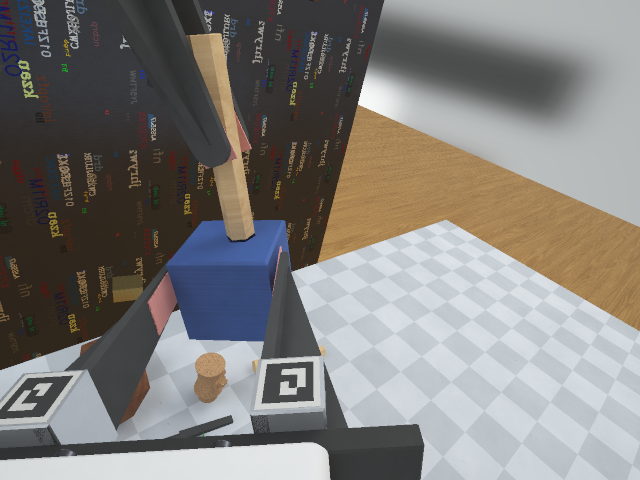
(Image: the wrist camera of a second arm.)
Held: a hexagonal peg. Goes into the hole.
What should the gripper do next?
Turn the hexagonal peg 8° clockwise, as seen from its back end. Then push it straight in.
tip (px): (240, 234)
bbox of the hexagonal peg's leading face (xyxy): [227, 228, 254, 240]
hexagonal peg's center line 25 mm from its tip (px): (230, 181)
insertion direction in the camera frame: [0.06, 0.87, 0.49]
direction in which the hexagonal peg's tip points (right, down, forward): [0.06, 0.87, 0.49]
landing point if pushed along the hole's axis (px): (241, 235)
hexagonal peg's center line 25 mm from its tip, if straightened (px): (230, 181)
